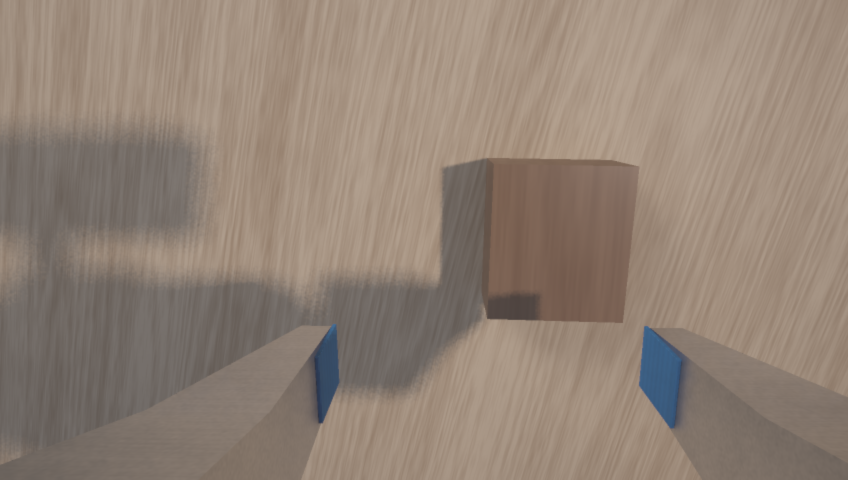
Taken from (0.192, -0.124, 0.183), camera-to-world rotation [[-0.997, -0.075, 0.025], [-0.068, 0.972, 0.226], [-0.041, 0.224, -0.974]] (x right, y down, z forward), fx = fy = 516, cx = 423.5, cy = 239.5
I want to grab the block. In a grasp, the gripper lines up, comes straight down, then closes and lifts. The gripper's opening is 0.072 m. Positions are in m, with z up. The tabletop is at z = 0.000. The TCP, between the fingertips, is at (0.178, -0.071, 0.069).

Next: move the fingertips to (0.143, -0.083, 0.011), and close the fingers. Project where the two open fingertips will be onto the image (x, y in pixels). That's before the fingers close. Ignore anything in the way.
(474, 254) and (688, 254)

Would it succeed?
Yes.

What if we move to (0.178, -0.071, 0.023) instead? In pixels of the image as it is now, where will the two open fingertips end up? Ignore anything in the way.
(366, 291) and (588, 292)

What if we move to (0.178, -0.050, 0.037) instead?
(357, 369) and (591, 371)

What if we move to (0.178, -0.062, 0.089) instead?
(317, 435) and (670, 440)

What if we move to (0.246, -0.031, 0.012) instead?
(184, 372) and (378, 374)

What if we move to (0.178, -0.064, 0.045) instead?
(354, 338) and (606, 339)
